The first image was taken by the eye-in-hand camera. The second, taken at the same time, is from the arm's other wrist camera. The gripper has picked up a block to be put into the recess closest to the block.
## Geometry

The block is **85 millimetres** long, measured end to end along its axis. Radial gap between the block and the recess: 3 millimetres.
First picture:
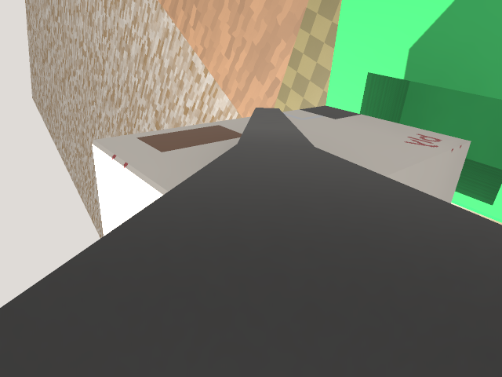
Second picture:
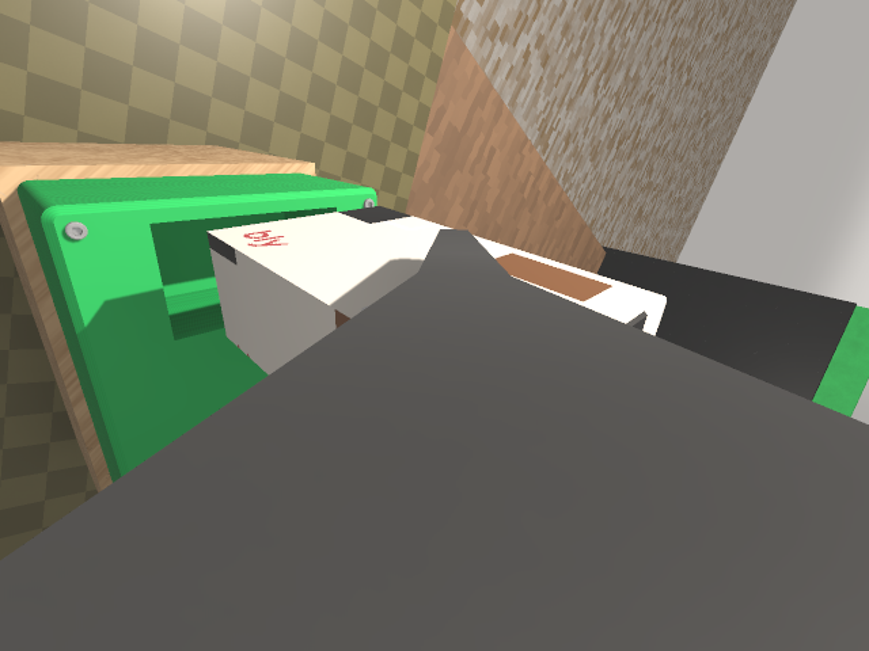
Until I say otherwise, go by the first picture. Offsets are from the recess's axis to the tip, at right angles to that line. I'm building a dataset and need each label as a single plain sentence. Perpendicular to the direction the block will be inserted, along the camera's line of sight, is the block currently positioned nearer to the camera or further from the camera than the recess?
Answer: It is positioned further from the camera.
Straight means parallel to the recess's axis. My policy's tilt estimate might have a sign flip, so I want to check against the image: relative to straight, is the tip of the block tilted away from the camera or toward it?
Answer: The tip is tilted away from the camera.
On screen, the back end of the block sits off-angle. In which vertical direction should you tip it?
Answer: Down
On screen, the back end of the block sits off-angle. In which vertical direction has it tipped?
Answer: Up
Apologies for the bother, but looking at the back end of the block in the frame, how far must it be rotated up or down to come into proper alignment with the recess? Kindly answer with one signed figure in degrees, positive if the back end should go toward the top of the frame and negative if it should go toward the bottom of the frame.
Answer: -2°
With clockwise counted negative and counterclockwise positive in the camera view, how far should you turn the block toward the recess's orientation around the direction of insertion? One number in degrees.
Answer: -2°
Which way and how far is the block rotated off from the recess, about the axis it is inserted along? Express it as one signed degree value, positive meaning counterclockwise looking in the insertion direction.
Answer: +2°
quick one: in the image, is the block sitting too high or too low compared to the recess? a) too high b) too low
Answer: b
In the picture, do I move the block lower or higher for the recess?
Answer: Move it higher in the picture.
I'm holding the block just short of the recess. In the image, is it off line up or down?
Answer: down
